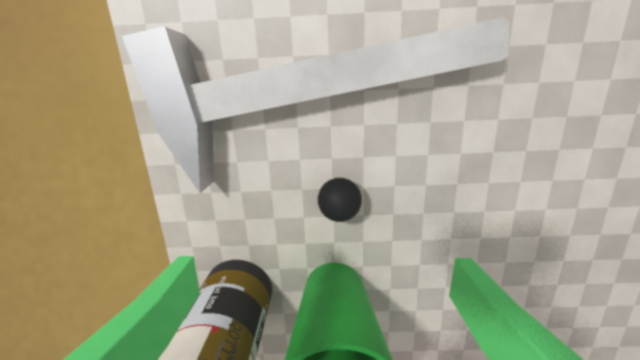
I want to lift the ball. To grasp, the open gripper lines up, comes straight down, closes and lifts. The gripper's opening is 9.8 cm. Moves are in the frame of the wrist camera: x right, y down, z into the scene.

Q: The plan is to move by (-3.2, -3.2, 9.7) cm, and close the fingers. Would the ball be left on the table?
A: Yes.
